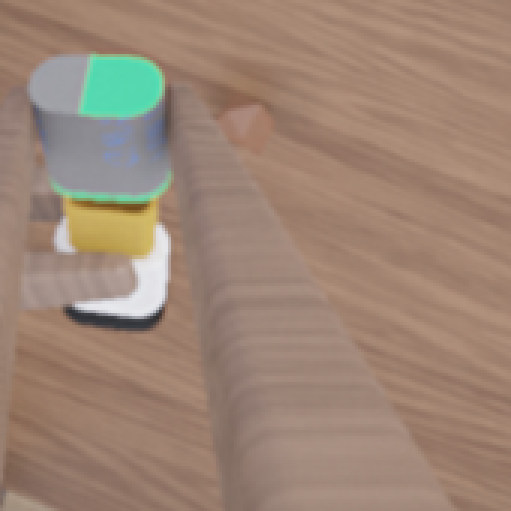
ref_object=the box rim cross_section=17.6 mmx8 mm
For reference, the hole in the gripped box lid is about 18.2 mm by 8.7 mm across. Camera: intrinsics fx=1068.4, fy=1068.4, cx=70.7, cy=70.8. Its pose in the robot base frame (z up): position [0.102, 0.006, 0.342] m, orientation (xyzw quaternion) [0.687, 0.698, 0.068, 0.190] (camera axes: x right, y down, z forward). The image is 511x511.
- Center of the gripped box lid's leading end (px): [110, 171]
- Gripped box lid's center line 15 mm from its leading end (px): [101, 120]
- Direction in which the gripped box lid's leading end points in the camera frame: [0.13, 0.66, 0.74]
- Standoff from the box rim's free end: 0.75 cm
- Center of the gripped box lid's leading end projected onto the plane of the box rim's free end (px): [110, 194]
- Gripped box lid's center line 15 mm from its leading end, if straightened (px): [109, 121]
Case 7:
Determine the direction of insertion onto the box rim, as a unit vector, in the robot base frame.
[0.88, -0.06, -0.48]
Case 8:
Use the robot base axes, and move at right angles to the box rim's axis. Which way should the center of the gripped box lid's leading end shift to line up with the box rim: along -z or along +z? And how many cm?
0.00 cm
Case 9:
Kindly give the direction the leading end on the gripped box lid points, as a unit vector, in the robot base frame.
[0.88, 0.03, -0.47]
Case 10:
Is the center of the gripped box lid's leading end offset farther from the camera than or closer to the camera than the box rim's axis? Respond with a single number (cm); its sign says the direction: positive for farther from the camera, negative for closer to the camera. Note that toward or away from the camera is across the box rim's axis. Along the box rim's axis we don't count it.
0.00
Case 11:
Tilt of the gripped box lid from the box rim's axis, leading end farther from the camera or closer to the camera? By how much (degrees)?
1 degree closer
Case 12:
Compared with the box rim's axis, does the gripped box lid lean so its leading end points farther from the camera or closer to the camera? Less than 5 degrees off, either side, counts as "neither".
neither
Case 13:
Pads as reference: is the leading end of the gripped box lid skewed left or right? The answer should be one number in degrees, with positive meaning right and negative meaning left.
5
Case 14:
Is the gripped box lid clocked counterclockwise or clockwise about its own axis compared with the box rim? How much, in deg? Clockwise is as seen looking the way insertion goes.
0 degrees
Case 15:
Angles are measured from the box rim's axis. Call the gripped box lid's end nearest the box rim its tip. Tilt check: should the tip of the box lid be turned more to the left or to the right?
left
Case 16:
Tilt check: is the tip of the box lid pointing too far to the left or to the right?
right
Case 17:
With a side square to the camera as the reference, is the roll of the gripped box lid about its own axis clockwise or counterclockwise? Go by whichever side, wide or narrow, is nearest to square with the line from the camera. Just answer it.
Clockwise
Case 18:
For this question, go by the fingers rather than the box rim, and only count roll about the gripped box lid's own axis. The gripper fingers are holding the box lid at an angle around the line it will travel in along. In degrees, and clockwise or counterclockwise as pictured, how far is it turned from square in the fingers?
10 degrees, clockwise
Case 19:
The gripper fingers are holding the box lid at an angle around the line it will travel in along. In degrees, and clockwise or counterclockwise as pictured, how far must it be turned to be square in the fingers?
10 degrees, counterclockwise
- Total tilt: 5 degrees
